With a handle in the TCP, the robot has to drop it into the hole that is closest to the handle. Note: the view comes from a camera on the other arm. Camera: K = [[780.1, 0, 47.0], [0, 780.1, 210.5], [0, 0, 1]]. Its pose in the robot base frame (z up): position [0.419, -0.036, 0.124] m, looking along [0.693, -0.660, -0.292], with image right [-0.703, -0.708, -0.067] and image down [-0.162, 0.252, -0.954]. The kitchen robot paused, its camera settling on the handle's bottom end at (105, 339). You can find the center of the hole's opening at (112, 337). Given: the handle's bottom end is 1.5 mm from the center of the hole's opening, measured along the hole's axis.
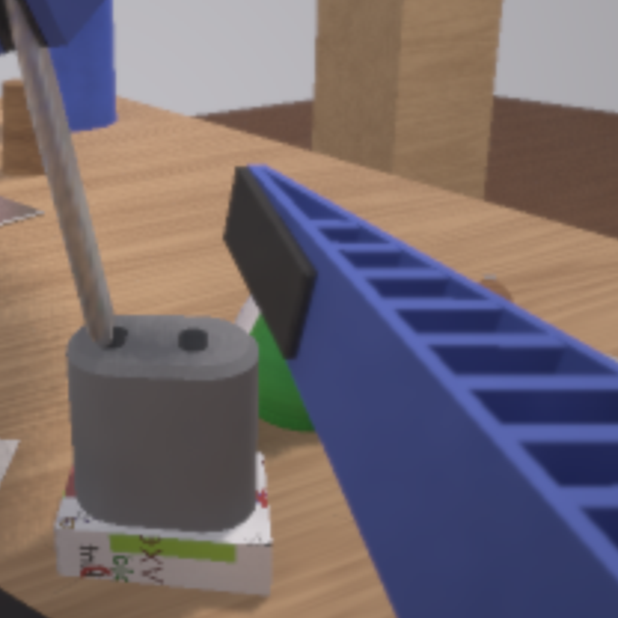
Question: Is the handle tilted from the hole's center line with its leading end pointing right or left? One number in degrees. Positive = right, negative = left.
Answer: +10

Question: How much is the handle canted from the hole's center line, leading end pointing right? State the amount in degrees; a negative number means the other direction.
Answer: +10

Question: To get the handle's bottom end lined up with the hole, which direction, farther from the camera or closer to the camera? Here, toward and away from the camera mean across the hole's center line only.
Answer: Farther

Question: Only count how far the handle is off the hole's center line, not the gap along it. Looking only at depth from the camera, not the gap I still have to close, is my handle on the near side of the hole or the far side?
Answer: It's on the near side.

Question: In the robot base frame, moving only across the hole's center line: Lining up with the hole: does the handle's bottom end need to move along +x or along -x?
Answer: +x

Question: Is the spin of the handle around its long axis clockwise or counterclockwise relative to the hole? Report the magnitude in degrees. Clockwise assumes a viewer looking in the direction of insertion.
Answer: Hard to tell from this view: somewhere between 21° clockwise and 9° counterclockwise. A closer look or another angle would help.

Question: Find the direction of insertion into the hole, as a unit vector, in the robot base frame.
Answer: [0.00, 0.00, -1.00]

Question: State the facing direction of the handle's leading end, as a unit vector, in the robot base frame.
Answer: [-0.04, -0.20, -0.98]

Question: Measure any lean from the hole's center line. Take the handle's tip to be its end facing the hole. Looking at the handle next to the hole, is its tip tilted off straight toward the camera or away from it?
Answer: Its tip is tilted off away from the camera.

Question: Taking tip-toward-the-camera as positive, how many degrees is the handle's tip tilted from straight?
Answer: -7 degrees
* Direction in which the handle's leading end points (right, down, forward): [0.24, 0.89, 0.39]
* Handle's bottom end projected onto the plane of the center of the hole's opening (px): (105, 345)
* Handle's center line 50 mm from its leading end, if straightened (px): (92, 98)
